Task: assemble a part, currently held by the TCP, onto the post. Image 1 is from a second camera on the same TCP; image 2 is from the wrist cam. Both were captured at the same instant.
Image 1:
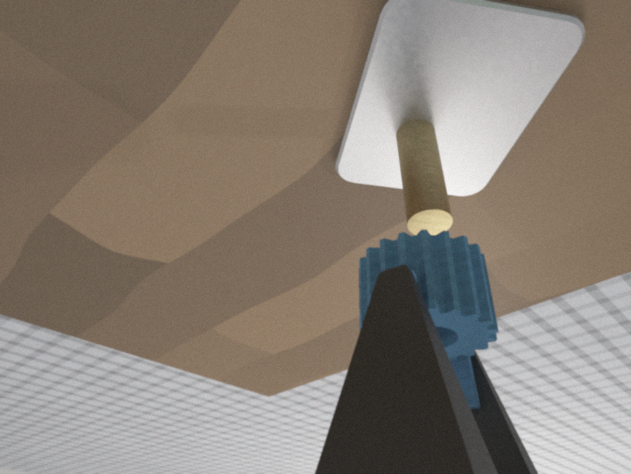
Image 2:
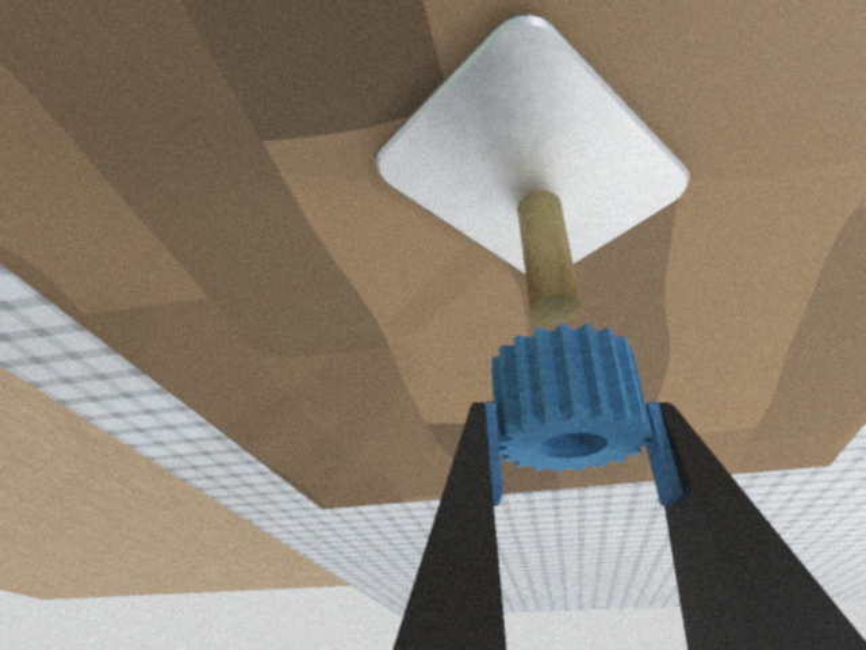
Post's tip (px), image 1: [429, 223]
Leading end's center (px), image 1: [420, 265]
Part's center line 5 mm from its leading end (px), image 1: [421, 282]
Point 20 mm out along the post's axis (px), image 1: [440, 289]
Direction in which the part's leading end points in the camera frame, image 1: [0.04, -0.82, 0.57]
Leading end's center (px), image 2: [560, 361]
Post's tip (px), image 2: [555, 310]
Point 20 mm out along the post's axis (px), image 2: [567, 385]
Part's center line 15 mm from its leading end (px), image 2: [569, 423]
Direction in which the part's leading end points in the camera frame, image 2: [0.00, -0.83, 0.56]
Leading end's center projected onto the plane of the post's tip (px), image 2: [553, 320]
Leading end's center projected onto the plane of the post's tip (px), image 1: [415, 229]

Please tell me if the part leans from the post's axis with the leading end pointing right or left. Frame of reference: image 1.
Right

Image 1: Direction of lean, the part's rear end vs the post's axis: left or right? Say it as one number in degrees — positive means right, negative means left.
-2

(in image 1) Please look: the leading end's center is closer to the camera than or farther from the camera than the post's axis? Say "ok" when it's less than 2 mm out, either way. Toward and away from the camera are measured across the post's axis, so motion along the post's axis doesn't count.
ok

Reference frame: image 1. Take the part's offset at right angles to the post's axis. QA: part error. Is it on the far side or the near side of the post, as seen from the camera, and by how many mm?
Far side, 2 mm

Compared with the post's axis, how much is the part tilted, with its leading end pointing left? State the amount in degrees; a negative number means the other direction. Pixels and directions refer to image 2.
0
